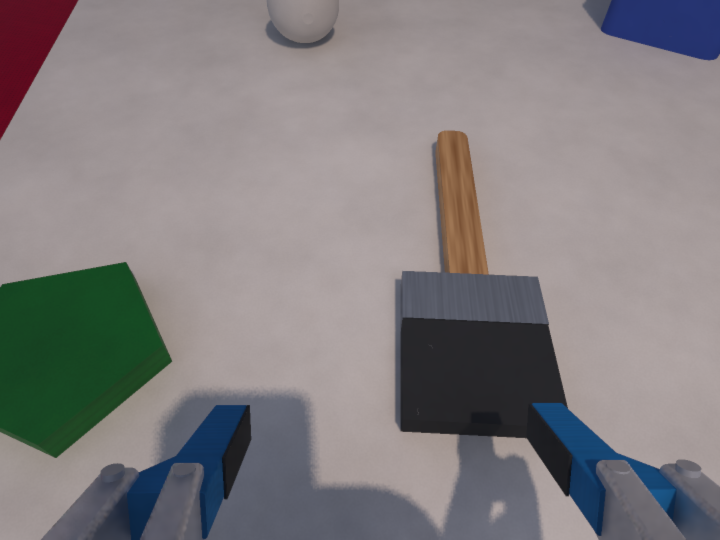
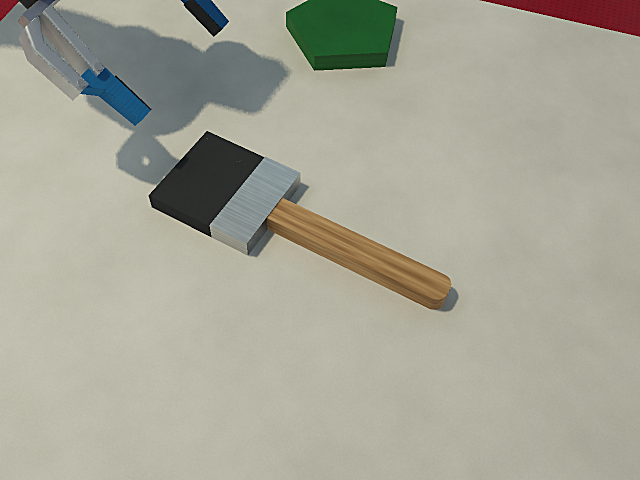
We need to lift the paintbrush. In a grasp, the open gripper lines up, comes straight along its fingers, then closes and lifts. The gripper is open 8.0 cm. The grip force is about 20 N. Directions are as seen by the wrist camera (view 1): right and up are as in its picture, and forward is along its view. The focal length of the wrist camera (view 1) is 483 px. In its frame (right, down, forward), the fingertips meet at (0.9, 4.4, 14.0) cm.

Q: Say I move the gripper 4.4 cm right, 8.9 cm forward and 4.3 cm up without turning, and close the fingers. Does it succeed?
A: Yes

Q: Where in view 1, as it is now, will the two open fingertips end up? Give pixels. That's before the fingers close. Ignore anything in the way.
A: (386, 271) and (554, 271)
